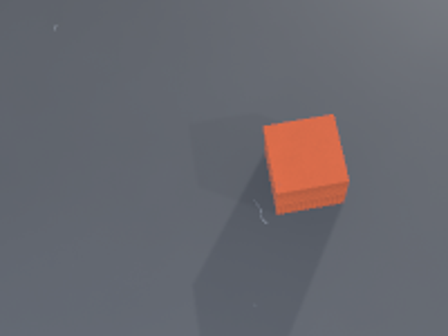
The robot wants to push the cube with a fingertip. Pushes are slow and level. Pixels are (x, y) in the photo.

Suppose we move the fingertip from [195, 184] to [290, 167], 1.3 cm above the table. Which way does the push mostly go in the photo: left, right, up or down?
right

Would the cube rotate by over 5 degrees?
No.
